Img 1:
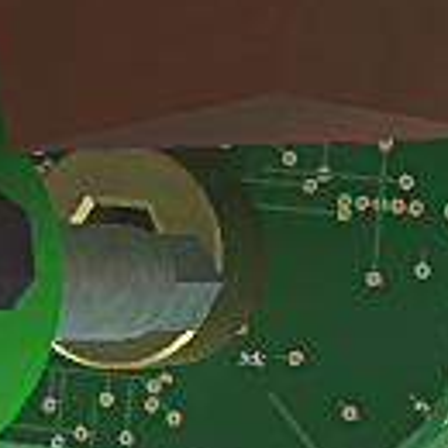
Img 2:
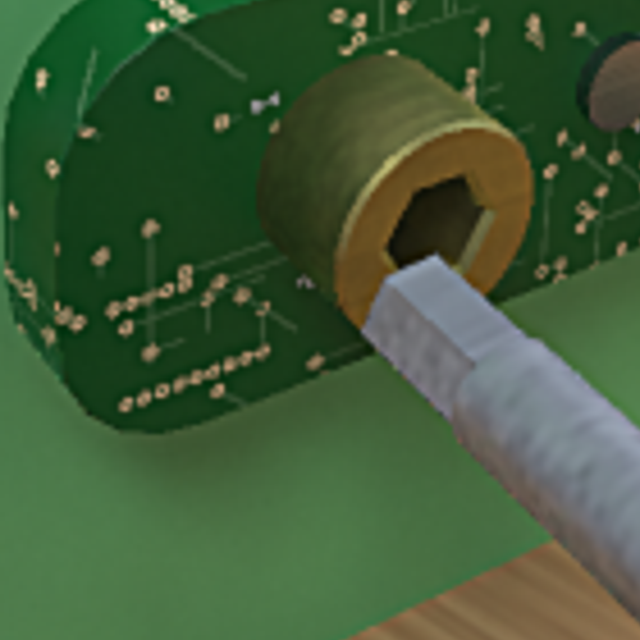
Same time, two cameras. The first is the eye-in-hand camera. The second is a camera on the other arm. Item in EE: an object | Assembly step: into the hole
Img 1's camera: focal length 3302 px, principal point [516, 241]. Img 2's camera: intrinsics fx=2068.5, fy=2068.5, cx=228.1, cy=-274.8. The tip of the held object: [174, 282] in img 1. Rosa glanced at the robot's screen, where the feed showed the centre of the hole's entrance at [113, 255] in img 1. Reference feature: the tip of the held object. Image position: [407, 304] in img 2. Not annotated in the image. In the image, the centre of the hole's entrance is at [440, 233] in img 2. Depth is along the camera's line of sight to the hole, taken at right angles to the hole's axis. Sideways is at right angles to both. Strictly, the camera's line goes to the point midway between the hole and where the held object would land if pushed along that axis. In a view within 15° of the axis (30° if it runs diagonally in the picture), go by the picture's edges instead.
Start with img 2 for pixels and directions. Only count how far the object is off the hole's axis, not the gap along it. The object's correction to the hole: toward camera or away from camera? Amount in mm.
Away from camera, 5.9 mm.
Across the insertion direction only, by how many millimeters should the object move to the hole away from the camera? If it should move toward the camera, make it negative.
+5.9 mm
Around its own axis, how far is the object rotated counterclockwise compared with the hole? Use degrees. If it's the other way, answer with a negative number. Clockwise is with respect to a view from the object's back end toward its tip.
5
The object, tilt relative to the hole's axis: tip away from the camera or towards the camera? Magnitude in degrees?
towards, 1°
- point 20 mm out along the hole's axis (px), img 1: [3, 255]
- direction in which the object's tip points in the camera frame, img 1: [0.26, 0.02, 0.96]
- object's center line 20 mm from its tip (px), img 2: [611, 497]
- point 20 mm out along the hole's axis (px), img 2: [634, 400]
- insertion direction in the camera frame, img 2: [-0.52, -0.32, 0.79]
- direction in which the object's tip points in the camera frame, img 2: [-0.52, -0.33, 0.79]
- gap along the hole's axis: 6.5 mm
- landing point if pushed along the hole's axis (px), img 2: [350, 251]
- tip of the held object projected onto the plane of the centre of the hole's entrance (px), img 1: [206, 282]
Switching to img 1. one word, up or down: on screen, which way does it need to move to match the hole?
up
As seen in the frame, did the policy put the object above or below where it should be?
Below
